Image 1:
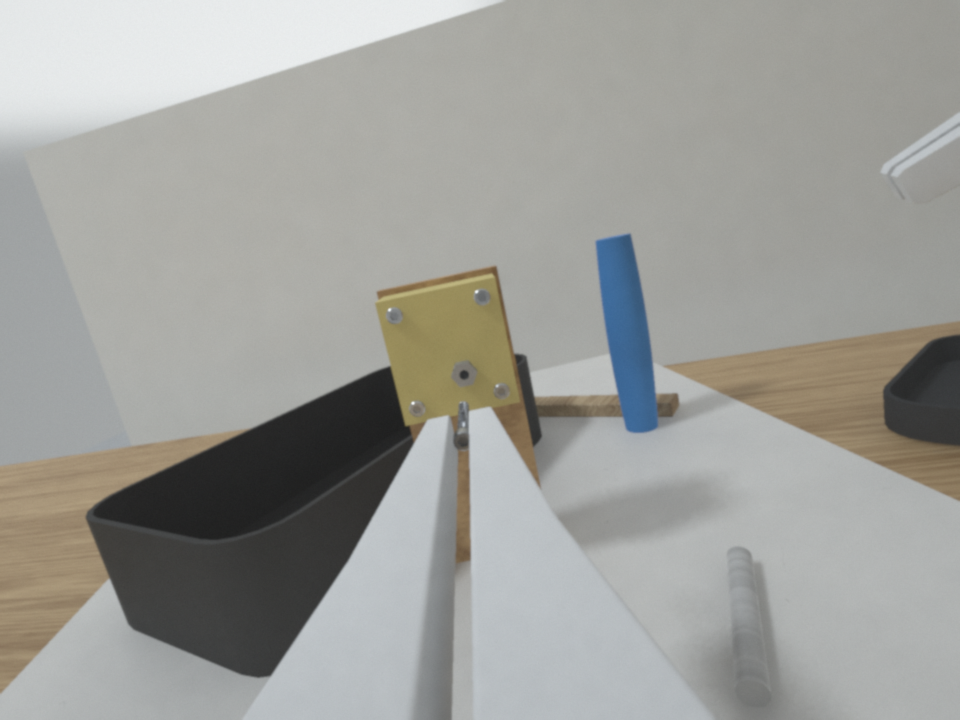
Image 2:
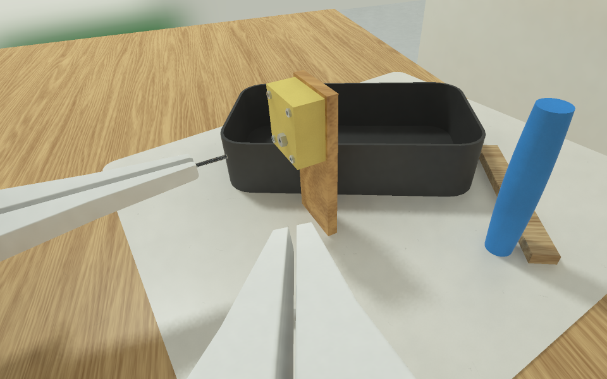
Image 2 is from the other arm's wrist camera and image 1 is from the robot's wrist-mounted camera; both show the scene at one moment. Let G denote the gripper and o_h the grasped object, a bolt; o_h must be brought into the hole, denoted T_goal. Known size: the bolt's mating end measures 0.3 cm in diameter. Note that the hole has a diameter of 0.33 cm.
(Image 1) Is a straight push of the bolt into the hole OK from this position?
Yes. It's lined up and straight, so guide it straight in.
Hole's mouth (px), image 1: (464, 374)
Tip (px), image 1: (463, 406)
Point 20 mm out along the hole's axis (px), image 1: (464, 390)
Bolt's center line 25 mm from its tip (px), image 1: (463, 438)
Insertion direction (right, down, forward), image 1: [-0.02, -0.21, 0.98]
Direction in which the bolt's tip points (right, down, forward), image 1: [-0.02, -0.21, 0.98]
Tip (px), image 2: (227, 156)
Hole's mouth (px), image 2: (279, 140)
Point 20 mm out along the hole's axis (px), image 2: (250, 149)
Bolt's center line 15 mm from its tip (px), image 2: (203, 163)
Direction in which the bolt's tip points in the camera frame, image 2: [0.89, -0.31, 0.33]
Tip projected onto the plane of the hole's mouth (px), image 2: (279, 140)
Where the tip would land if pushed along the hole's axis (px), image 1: (464, 374)
